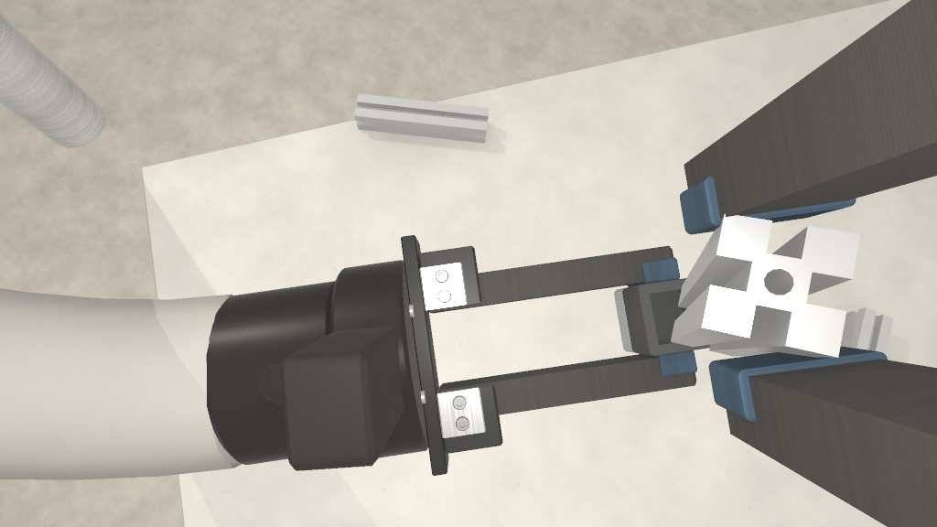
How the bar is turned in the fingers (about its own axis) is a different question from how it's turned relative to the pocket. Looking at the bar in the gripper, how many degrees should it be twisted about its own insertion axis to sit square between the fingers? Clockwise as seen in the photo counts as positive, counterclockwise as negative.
-20°
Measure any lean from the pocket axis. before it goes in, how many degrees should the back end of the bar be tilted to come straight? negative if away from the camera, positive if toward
-19°
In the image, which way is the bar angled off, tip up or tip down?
Tip down
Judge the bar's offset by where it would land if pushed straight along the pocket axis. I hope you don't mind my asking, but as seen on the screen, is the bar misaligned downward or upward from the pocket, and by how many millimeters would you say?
Downward, 2 mm
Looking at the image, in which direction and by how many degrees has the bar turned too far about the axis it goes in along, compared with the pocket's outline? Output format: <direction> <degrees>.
clockwise 22
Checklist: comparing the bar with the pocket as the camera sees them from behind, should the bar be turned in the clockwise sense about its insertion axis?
No
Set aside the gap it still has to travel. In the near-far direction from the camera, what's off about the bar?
It's too near the camera.
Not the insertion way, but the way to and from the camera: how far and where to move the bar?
2 mm farther from the camera
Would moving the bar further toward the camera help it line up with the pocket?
No
